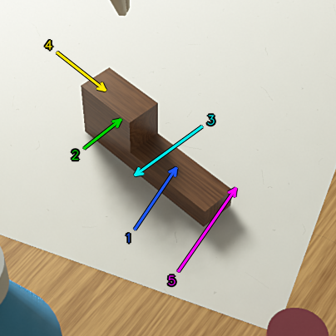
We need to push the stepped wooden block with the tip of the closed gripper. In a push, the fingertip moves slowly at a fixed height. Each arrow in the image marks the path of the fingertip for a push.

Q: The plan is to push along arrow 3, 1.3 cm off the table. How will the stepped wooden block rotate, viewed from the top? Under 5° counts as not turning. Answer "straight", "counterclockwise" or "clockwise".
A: clockwise

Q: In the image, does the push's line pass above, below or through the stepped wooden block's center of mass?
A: Below it

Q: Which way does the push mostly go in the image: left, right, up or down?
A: left

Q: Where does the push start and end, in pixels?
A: From [201, 126] to [135, 174]
